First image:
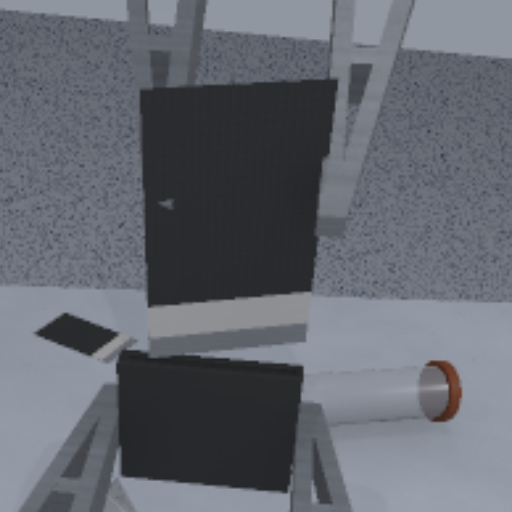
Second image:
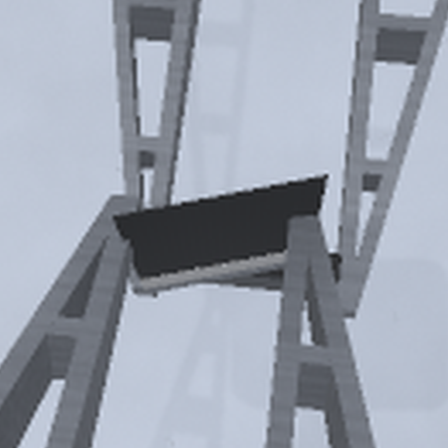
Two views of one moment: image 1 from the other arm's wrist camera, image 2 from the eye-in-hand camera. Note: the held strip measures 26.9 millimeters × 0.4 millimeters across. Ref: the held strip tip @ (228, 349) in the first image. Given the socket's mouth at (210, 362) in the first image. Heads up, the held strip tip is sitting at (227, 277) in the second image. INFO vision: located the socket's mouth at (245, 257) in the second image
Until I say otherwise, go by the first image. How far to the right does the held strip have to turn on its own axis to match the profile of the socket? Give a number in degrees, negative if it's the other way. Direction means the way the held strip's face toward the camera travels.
-17.6
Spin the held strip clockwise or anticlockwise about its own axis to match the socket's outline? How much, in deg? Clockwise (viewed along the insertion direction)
17.6° clockwise
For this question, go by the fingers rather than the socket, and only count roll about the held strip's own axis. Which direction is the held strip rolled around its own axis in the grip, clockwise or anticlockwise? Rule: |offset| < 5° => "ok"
anticlockwise
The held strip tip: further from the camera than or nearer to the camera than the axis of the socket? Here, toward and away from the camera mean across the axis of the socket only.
further
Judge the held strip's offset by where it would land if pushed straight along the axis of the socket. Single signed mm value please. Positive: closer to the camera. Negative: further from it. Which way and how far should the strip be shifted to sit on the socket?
4
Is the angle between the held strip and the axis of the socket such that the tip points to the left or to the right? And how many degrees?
0.7° right
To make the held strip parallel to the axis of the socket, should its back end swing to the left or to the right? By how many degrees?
0.7° right
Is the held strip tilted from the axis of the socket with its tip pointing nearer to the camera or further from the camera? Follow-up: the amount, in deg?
6.3° further
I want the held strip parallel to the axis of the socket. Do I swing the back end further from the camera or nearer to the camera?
further
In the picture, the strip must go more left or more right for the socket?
More left
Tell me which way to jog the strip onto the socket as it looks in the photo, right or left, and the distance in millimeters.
Left, 3 millimeters
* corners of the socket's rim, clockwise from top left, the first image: (128, 353), (294, 368), (294, 372), (127, 357)
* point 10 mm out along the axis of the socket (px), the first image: (212, 308)
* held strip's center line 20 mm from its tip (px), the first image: (233, 243)
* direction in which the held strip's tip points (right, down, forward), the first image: [-0.02, 0.71, 0.70]
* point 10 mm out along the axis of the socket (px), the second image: (244, 248)
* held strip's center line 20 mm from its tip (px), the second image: (224, 245)
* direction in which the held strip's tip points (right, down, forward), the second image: [0.05, 0.22, 0.97]
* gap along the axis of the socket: 1 mm
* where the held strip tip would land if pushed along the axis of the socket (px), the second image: (227, 278)
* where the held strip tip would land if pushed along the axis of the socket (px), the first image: (228, 352)
